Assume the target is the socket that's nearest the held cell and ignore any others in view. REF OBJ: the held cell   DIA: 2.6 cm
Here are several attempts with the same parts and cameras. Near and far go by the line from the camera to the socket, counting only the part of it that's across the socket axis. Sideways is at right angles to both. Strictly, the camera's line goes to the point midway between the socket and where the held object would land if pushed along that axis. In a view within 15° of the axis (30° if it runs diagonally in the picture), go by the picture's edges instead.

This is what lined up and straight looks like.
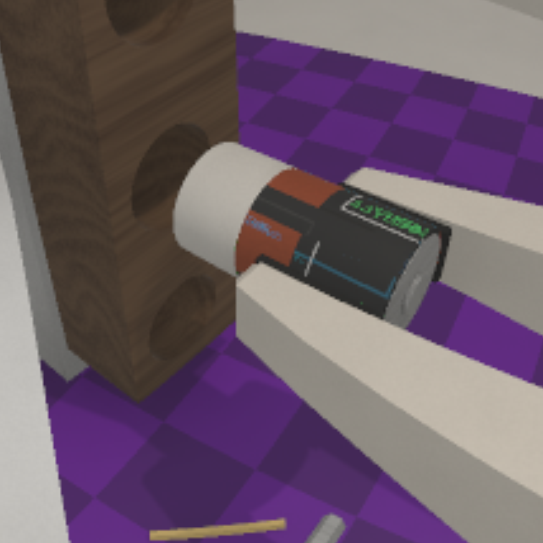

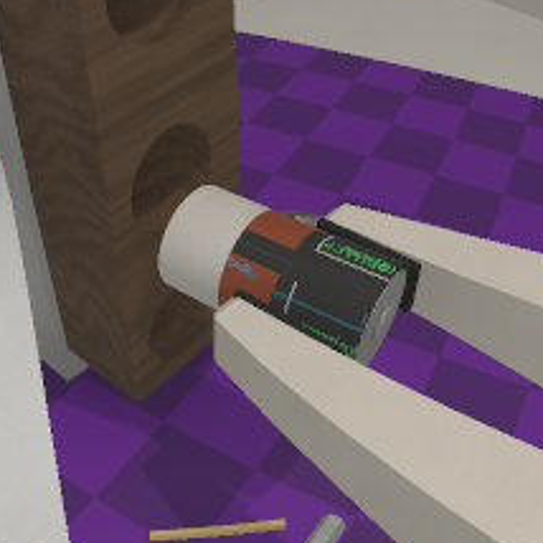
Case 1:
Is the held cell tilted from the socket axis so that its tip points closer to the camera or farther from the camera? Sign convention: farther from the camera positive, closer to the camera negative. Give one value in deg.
-4

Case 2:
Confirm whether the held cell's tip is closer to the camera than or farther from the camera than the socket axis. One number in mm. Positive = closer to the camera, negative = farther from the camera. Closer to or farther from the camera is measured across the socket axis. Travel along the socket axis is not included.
-9.6
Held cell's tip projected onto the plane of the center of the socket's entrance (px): (174, 225)

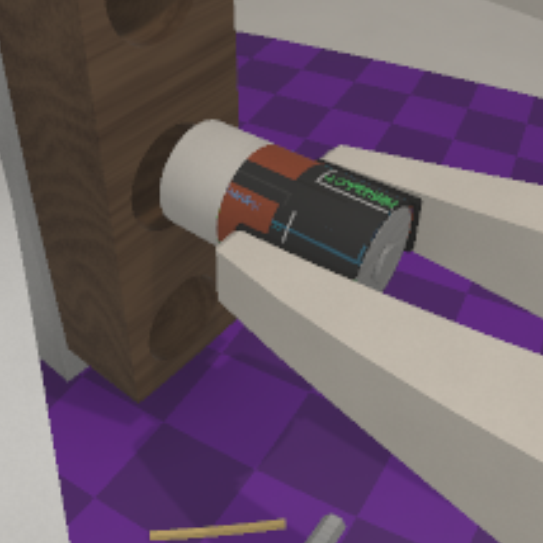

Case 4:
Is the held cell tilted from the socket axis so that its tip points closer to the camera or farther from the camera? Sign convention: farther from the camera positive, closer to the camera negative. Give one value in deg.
-1

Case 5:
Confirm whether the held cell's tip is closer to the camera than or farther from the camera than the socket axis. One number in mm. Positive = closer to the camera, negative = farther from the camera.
-4.2
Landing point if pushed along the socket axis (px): (189, 168)

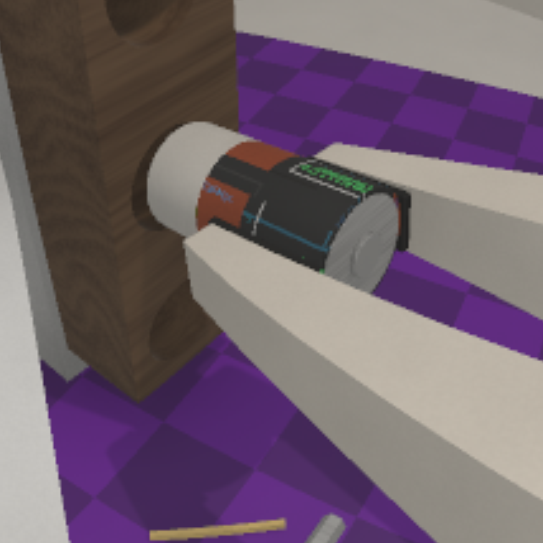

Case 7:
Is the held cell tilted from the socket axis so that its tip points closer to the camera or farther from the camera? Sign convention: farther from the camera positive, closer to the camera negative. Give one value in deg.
10

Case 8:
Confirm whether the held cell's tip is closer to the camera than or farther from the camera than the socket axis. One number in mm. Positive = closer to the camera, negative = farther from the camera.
-2.4
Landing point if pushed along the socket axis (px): (182, 171)

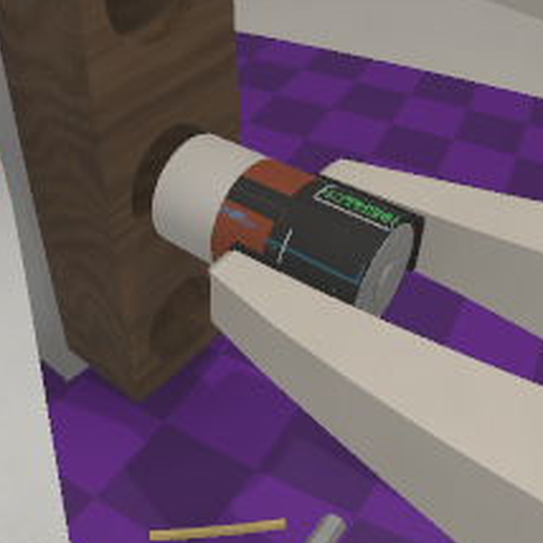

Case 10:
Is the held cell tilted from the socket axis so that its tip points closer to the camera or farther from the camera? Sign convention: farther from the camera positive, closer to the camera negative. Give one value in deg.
0

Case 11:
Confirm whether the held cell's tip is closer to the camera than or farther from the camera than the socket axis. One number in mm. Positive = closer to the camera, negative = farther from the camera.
0.1
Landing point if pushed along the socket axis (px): (172, 178)

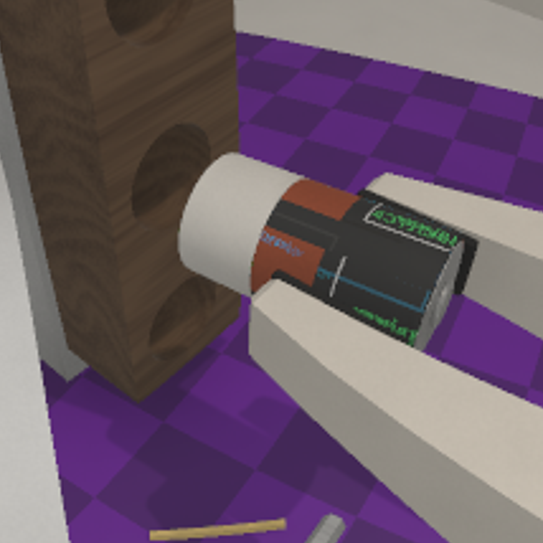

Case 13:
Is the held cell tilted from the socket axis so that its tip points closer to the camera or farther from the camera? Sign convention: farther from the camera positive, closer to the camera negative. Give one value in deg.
-4

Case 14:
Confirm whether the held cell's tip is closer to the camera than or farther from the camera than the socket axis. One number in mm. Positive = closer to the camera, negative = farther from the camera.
6.9
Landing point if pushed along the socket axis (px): (152, 180)
